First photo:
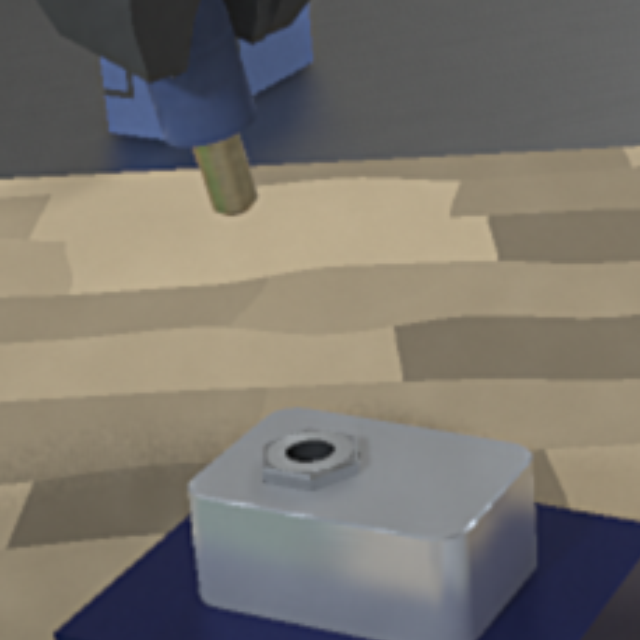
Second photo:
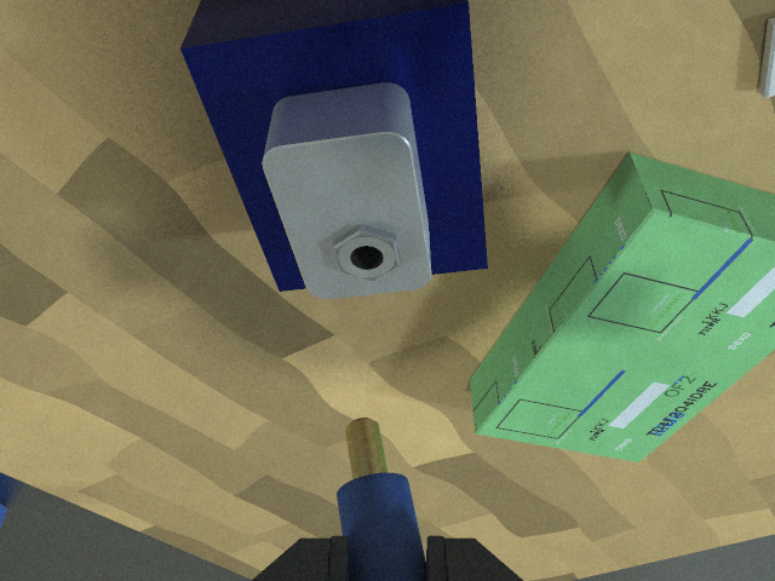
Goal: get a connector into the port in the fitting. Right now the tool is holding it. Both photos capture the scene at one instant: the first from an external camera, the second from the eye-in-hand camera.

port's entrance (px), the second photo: (366, 257)
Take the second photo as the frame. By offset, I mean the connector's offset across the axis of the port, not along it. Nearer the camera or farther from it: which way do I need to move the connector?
Nearer the camera.
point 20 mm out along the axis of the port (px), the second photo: (364, 344)
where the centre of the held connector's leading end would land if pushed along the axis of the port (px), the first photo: (260, 434)
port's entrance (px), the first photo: (310, 451)
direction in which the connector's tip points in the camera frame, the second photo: [-0.18, -0.77, 0.61]
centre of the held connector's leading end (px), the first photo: (237, 207)
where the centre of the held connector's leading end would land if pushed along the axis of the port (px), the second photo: (365, 288)
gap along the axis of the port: 30 mm
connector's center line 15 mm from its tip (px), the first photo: (200, 93)
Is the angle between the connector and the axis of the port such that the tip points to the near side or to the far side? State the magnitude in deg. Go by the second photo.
near side, 4°
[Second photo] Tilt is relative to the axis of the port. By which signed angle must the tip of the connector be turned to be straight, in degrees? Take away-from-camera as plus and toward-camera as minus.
+4°
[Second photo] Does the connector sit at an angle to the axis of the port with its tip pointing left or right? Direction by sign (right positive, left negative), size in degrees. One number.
-11
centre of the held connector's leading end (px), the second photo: (361, 423)
